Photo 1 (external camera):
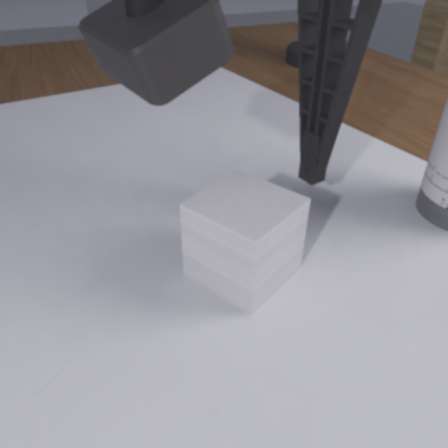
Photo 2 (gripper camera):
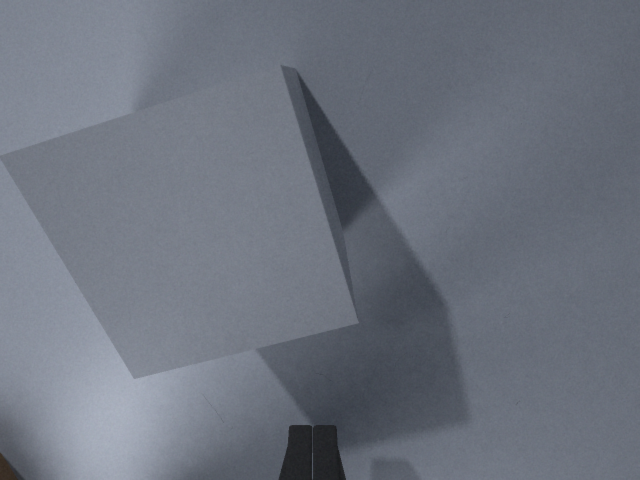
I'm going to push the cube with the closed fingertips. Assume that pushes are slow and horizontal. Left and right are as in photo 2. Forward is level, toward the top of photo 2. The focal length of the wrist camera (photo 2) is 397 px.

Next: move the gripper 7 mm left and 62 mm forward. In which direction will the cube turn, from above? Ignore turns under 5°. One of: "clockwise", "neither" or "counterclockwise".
counterclockwise

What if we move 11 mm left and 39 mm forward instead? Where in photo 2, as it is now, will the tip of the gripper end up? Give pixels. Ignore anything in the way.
(267, 322)

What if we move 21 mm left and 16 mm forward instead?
(233, 396)

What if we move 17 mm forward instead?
(312, 390)

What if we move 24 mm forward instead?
(312, 371)
